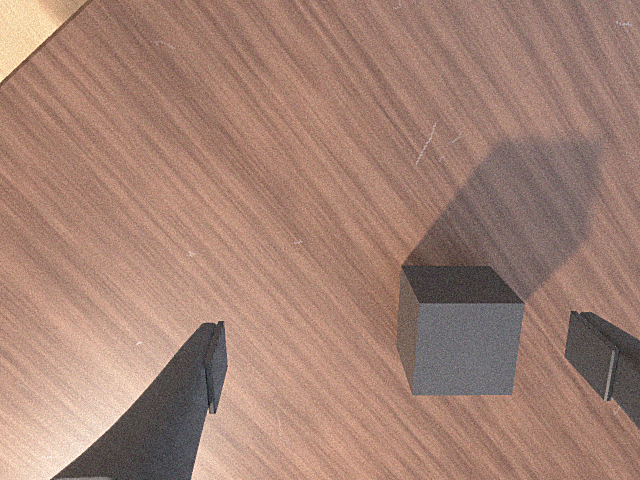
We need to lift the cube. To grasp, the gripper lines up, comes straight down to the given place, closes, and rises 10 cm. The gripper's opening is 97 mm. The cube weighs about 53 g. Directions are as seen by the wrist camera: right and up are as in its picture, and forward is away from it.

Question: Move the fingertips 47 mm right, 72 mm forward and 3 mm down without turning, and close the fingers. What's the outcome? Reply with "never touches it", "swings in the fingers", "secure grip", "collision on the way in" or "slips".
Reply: secure grip
